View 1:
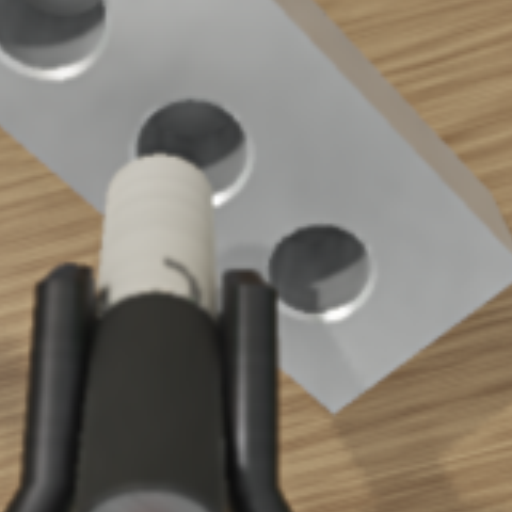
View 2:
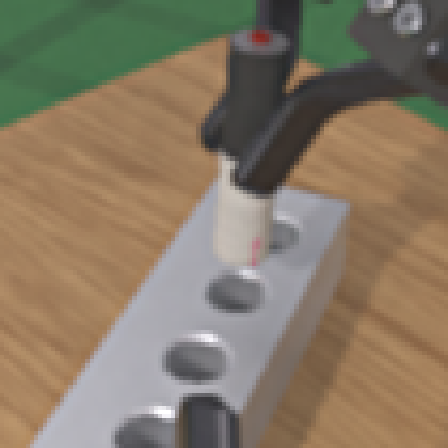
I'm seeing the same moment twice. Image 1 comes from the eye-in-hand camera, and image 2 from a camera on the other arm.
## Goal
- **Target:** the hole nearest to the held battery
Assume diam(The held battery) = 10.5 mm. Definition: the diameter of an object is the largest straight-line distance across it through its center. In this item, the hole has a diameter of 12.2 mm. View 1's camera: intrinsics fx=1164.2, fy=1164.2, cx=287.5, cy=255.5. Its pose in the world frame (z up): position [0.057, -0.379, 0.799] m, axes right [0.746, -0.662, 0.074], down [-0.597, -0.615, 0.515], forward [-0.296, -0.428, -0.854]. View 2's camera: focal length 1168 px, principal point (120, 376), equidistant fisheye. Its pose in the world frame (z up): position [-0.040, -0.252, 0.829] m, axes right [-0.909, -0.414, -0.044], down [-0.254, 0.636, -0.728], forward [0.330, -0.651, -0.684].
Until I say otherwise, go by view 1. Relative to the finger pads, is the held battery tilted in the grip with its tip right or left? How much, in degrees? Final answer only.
0 degrees

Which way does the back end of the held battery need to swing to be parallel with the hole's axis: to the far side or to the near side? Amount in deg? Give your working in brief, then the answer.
If it were straight, the held battery would be seen about 28° from end-on
It's seen about 32° from end-on
Its back end leans 32 - 28 = 4° to the far side, so its tip points to the near side
So: Near side, 4 degrees
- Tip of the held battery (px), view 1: (160, 199)
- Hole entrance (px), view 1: (192, 154)
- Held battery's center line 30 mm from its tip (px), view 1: (154, 403)
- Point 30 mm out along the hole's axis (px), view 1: (193, 307)
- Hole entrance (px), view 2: (236, 291)
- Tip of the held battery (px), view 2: (241, 252)
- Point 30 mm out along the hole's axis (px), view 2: (239, 163)
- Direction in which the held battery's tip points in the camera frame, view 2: [-0.01, 0.75, 0.67]
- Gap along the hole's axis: 12.1 mm
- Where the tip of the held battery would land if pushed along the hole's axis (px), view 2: (239, 301)
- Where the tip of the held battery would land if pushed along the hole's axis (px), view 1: (163, 146)
